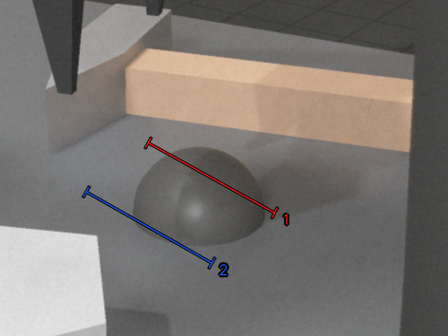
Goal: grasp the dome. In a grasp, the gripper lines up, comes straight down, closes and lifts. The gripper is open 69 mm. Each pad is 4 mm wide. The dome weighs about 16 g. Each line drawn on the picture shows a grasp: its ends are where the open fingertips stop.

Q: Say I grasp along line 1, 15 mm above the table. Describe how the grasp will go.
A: It slips out of the fingers as they lift.
